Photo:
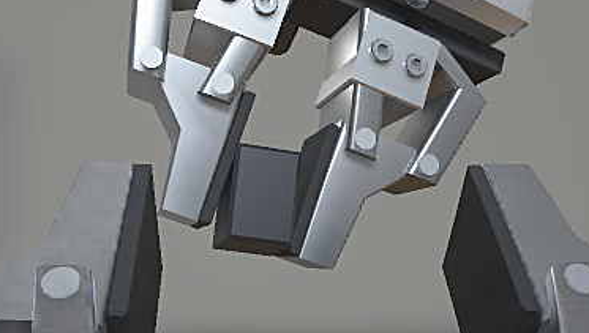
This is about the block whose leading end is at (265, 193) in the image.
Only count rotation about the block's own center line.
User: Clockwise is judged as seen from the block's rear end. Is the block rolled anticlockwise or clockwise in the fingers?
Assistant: Clockwise
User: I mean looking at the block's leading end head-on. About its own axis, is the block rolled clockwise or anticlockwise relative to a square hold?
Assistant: Anticlockwise
